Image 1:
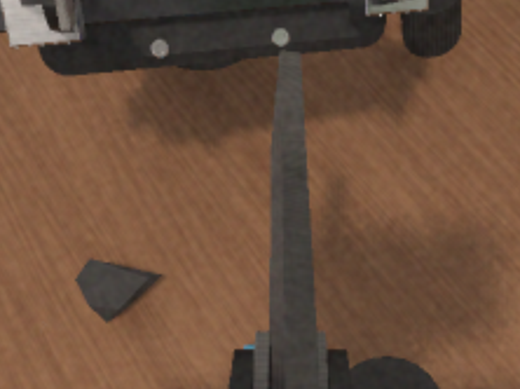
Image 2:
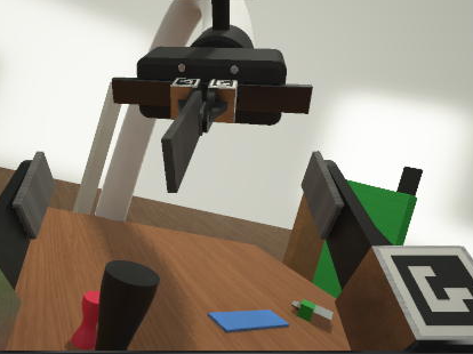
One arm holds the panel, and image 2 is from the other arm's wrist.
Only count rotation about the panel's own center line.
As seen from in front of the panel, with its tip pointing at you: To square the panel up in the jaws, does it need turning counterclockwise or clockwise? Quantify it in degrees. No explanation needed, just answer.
6° clockwise
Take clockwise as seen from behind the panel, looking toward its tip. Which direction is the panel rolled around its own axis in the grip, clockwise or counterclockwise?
clockwise
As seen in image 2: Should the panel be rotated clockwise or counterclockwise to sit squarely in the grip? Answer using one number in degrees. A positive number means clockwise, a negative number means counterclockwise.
6
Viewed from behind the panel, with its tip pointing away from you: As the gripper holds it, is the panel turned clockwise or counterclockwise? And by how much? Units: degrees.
6° clockwise
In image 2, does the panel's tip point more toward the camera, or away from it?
toward
